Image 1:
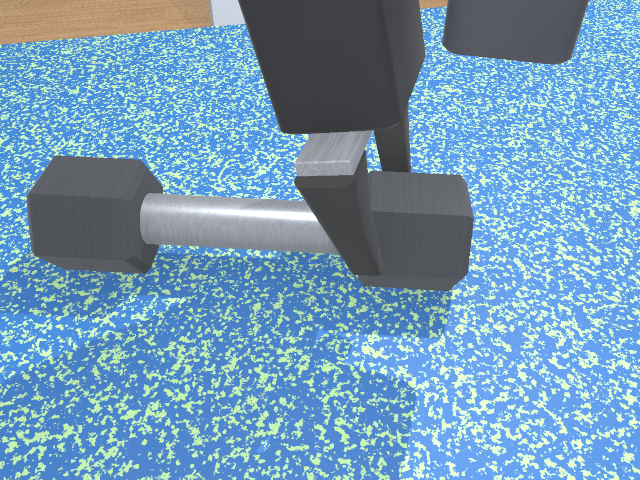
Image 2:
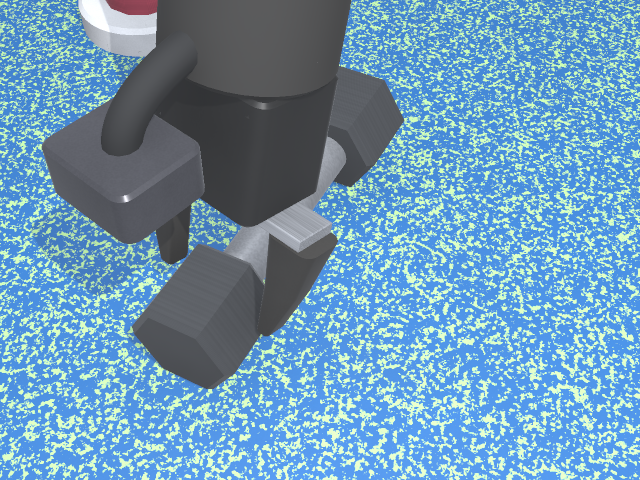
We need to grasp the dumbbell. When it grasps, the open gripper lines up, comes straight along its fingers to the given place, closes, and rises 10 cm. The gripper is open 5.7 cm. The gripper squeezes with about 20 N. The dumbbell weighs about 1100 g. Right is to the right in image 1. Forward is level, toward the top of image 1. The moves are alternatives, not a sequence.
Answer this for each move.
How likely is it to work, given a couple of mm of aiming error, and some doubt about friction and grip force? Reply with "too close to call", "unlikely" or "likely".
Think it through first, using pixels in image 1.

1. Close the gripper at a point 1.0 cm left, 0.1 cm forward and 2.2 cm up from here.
Open fingertips: [348, 225] and [380, 146]
Their height above the table: 5.1 cm
Way in: clear.
Between the pads: nothing. They close 0.3 cm short of it.
Answer: unlikely

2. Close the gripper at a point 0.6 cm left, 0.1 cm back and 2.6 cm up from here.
Open fingertips: [358, 222] and [389, 142]
Their height above the table: 5.5 cm
Way in: clear.
Between the pads: nothing. They close 0.5 cm short of it.
Answer: unlikely
